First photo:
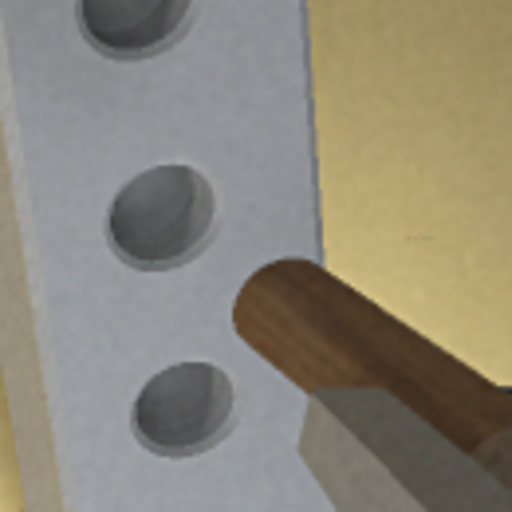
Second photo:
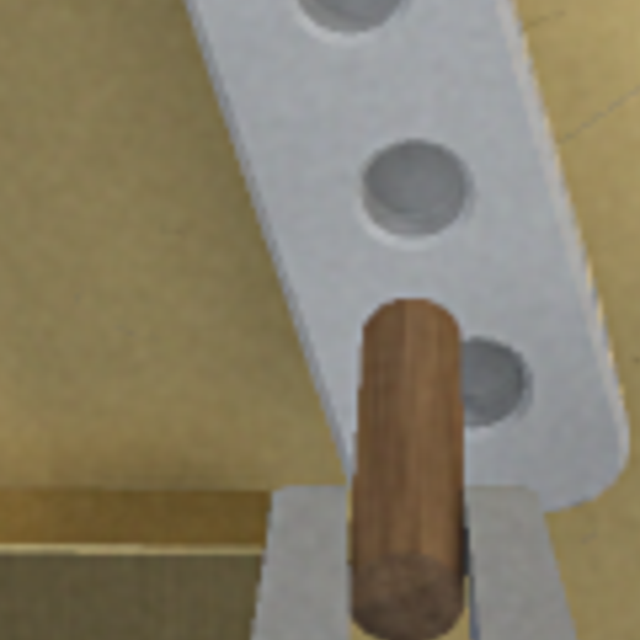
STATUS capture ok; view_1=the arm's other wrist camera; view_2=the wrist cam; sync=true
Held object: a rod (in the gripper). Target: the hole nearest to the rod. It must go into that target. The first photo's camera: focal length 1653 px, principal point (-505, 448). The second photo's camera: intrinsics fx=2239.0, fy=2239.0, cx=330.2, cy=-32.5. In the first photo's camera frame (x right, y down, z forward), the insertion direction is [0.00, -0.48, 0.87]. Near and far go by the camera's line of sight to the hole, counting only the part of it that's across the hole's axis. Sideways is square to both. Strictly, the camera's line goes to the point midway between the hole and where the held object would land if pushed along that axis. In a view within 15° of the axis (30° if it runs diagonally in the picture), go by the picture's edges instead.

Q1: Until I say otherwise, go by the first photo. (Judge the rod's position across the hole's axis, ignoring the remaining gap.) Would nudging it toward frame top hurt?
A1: Yes

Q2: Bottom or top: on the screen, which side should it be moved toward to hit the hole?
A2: bottom

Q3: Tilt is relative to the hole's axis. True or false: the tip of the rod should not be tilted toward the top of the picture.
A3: False

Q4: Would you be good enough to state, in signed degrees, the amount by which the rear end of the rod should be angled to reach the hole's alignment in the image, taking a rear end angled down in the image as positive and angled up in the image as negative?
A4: +4.2°
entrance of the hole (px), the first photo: (165, 216)
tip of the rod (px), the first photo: (282, 305)
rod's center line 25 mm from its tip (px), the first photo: (470, 445)
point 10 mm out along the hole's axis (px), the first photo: (208, 259)
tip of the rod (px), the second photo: (411, 339)
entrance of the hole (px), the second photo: (414, 195)
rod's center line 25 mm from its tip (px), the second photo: (406, 550)
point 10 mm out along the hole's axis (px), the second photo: (418, 251)
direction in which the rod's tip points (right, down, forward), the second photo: [0.05, -0.41, 0.91]
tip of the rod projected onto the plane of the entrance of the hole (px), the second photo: (403, 207)
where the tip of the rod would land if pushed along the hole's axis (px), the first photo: (178, 203)

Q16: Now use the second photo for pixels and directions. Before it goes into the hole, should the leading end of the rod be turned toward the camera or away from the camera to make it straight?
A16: away

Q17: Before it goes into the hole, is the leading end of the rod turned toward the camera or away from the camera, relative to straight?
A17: toward
